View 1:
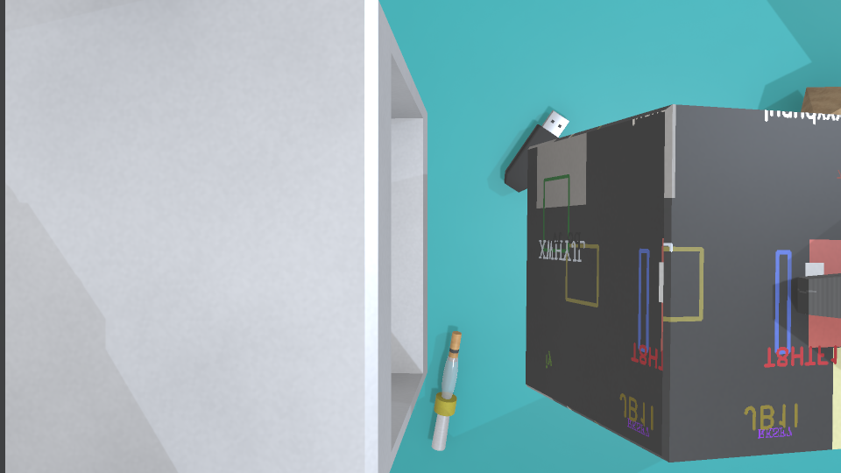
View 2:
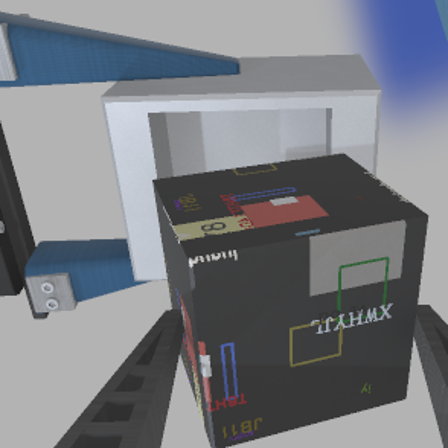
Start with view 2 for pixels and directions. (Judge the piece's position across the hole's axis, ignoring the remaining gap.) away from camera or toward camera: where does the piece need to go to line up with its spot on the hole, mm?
toward camera, 4 mm
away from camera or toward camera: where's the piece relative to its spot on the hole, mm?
away from camera, 4 mm
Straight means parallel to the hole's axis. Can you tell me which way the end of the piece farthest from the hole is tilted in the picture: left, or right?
Right
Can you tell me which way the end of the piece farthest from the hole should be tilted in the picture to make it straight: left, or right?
Left
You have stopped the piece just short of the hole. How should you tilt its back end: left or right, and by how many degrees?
Left, 19°
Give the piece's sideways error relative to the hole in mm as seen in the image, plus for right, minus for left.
+6 mm
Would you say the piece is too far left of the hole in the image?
No
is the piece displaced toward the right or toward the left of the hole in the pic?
toward the right
